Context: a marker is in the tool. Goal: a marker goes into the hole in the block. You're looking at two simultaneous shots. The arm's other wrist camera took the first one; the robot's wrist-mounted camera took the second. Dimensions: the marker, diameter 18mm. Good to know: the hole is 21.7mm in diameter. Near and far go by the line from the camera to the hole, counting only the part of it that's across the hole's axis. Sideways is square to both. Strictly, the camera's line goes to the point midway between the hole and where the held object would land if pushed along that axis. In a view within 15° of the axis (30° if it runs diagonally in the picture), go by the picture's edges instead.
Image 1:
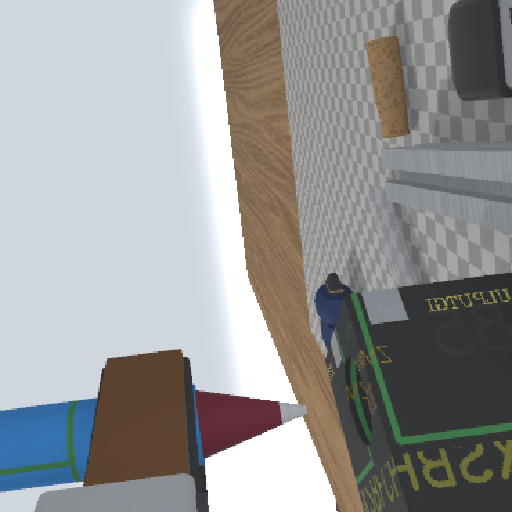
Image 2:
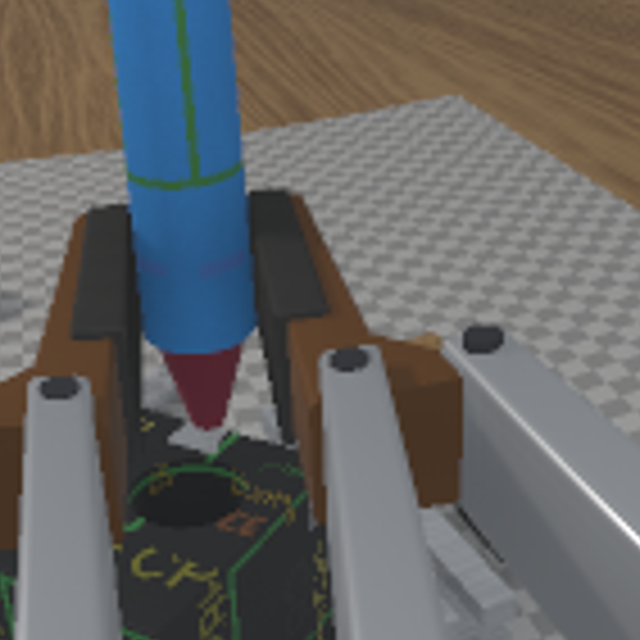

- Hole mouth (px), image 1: (357, 400)
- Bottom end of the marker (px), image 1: (306, 409)
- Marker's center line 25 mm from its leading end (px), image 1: (204, 423)
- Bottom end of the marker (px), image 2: (211, 450)
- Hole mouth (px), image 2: (188, 492)
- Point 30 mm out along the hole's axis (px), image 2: (174, 361)
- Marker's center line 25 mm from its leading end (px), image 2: (200, 332)
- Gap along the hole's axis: 14 mm
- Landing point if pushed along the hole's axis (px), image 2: (217, 511)
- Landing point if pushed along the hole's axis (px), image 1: (365, 401)
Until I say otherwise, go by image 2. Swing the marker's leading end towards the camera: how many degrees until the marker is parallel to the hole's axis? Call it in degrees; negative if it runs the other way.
0
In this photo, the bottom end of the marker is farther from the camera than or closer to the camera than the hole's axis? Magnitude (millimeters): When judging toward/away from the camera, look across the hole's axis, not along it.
7 mm closer
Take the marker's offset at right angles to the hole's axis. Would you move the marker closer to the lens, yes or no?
No
